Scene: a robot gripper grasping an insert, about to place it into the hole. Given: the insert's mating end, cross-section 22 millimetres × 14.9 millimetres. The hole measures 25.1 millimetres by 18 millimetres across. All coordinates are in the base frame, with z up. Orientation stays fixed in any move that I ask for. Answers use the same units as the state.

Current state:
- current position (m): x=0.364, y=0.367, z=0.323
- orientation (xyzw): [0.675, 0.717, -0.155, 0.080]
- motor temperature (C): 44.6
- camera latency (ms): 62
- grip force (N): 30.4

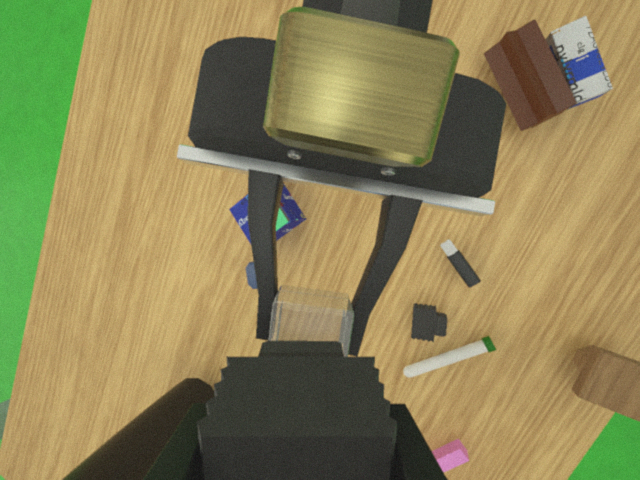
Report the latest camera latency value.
62 ms
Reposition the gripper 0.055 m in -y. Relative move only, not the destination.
x=0.000, y=-0.055, z=0.000
